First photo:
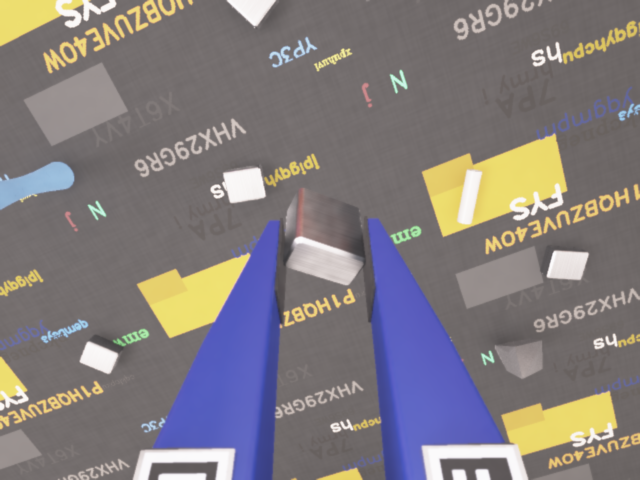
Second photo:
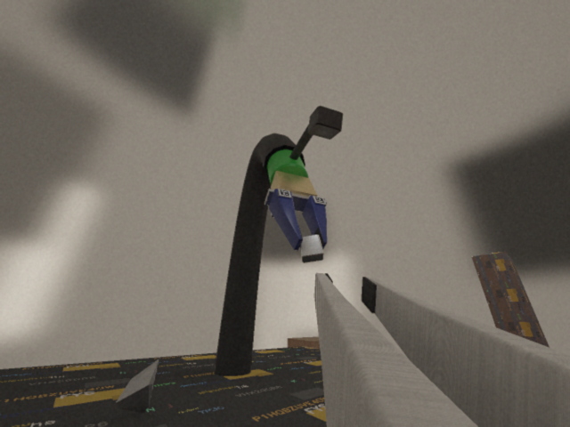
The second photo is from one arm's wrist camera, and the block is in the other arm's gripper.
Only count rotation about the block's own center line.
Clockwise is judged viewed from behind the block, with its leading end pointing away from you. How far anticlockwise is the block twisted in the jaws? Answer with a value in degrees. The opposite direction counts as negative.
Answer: -25.4
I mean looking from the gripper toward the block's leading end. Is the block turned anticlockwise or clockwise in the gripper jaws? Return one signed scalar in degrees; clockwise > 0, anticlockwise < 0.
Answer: 25.4
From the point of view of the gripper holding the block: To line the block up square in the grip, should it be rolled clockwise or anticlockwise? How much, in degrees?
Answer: Anticlockwise, 25.4°
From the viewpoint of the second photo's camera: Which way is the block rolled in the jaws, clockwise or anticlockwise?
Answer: Anticlockwise
